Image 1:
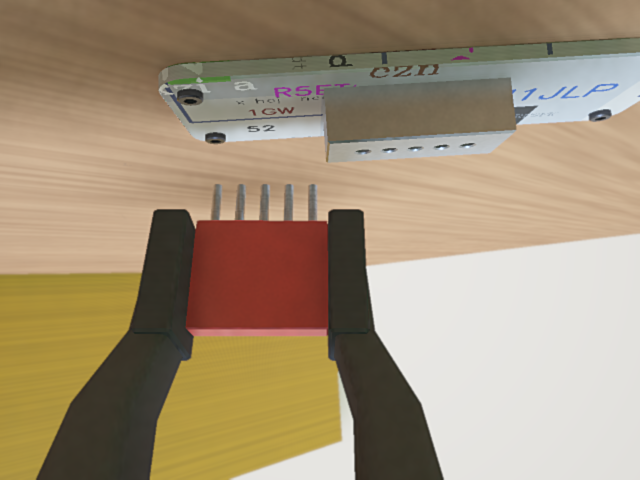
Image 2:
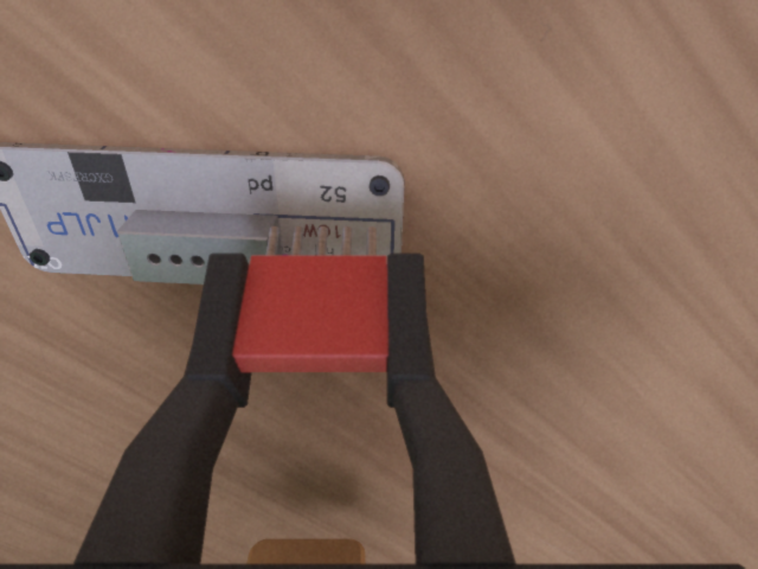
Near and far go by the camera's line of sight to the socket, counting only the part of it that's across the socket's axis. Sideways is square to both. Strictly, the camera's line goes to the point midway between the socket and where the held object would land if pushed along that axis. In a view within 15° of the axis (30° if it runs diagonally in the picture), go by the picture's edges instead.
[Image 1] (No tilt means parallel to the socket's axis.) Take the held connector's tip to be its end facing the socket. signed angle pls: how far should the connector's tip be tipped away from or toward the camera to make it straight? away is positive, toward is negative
-17°
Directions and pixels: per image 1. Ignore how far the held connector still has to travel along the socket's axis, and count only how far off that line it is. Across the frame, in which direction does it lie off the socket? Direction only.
left
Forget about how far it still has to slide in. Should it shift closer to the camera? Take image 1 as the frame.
Yes
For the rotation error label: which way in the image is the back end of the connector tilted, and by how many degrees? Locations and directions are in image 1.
Left, 3°
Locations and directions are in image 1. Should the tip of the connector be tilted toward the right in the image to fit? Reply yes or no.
no
